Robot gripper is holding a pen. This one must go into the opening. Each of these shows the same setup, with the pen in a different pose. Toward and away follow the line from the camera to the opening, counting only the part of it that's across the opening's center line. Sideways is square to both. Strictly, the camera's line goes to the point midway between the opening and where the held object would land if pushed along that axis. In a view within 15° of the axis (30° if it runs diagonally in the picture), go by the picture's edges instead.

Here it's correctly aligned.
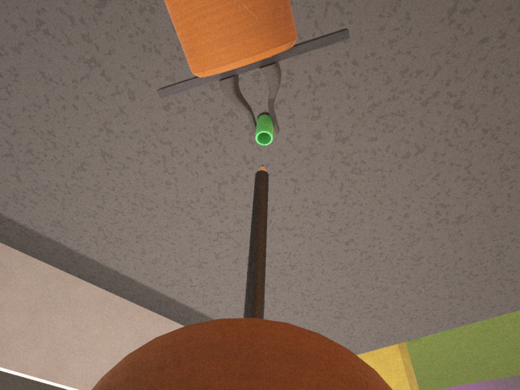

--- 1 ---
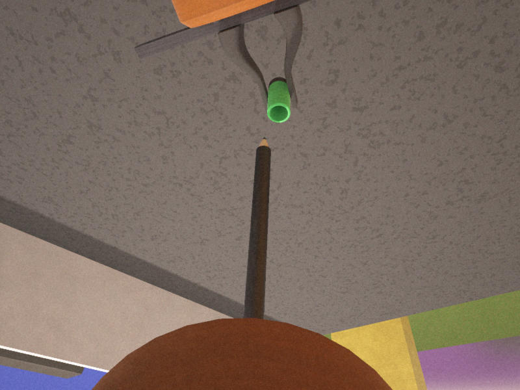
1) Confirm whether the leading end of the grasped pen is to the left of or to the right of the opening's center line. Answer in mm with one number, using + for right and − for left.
-7.2
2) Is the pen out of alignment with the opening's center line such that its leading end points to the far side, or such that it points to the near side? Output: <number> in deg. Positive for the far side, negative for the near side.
-6
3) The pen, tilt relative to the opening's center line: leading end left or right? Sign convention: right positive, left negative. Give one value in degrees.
0
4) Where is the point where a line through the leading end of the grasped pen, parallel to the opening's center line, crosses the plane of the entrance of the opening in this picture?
(264, 137)
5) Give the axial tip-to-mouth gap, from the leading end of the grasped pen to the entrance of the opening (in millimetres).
0.2 mm

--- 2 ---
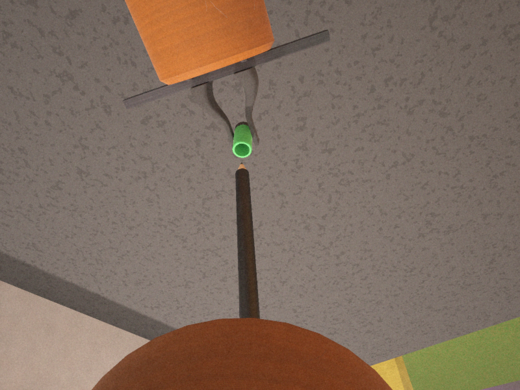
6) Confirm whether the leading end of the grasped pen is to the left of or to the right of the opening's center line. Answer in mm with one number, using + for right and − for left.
0.3
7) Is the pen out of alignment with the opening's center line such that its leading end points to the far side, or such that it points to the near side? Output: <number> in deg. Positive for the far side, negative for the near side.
-3
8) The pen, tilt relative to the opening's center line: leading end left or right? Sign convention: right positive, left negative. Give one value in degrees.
-5
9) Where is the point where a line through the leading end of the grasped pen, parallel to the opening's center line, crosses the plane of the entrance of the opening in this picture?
(242, 154)
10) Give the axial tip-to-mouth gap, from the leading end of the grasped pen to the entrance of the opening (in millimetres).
8.8 mm

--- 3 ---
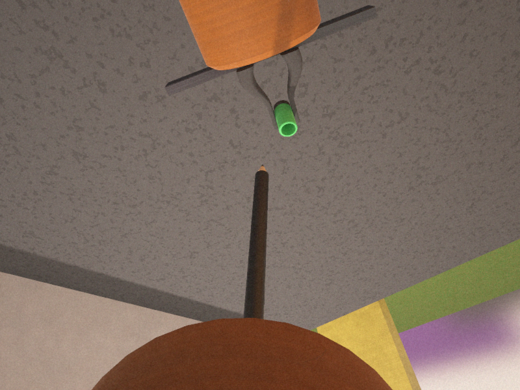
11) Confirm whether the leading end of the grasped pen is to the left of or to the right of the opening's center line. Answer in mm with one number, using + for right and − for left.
-21.0
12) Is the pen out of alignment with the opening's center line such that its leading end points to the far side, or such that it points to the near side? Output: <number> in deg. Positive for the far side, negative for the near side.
7
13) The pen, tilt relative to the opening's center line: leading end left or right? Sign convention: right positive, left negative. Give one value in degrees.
8
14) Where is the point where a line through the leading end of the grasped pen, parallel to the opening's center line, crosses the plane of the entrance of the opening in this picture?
(258, 141)
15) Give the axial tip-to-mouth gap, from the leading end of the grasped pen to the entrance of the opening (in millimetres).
22.5 mm

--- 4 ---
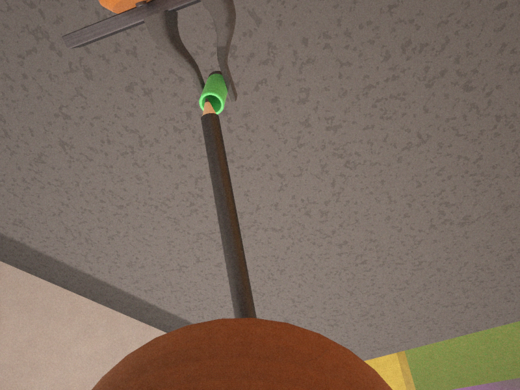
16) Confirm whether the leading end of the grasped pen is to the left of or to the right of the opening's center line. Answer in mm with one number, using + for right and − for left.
-3.0
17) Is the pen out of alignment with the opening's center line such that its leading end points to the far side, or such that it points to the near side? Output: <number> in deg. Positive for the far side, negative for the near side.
-24
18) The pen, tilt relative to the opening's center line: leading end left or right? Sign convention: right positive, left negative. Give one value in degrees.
-25
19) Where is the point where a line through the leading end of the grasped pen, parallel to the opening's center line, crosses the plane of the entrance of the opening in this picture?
(209, 91)
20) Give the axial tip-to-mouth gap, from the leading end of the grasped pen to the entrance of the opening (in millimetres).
7.5 mm

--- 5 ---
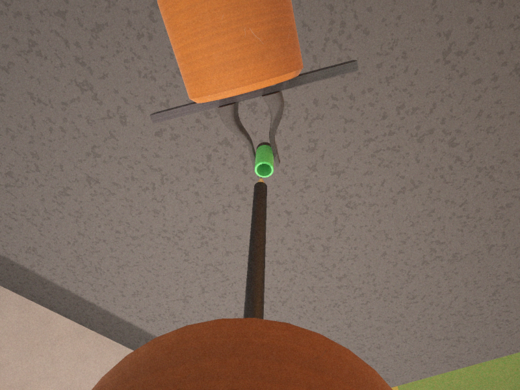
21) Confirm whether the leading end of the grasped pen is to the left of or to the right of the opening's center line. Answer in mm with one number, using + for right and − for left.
-1.6
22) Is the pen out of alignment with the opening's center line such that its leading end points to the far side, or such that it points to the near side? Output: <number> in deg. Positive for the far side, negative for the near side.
0
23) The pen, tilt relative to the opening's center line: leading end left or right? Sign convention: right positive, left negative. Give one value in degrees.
0
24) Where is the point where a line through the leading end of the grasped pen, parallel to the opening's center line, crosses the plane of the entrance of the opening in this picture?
(261, 176)
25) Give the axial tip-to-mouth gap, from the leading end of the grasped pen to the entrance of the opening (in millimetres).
1.6 mm

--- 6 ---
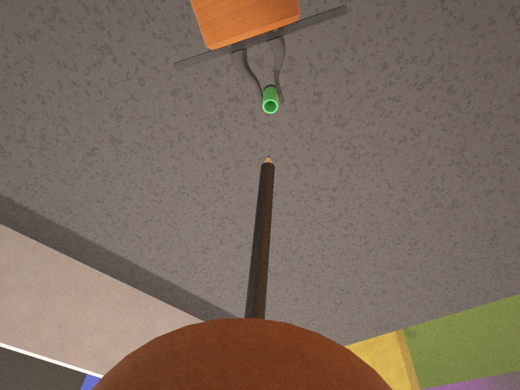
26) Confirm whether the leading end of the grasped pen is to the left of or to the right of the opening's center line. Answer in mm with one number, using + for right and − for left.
0.3
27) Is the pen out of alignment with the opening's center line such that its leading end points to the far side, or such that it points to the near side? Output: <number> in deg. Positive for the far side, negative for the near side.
-4
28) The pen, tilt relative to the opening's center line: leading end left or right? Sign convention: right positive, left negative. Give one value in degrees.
2
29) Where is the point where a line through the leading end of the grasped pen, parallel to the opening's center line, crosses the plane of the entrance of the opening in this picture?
(270, 102)
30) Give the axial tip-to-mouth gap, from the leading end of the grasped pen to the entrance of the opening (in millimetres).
65.5 mm

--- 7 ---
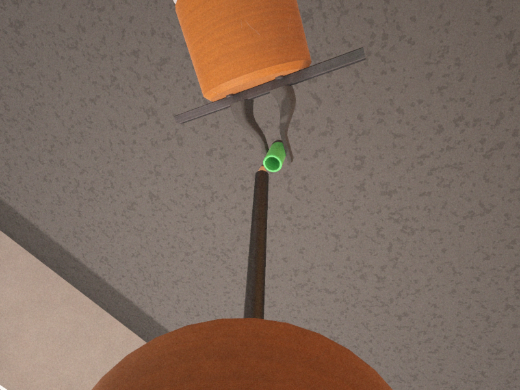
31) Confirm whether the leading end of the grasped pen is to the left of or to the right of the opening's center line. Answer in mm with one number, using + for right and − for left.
-5.1
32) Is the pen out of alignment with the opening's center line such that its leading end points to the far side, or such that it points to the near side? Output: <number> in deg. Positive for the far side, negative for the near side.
-7
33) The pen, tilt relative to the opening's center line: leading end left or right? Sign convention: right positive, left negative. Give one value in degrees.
-15
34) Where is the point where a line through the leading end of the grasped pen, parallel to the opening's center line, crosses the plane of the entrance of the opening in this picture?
(264, 160)
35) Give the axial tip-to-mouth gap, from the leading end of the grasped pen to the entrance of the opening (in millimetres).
5.9 mm
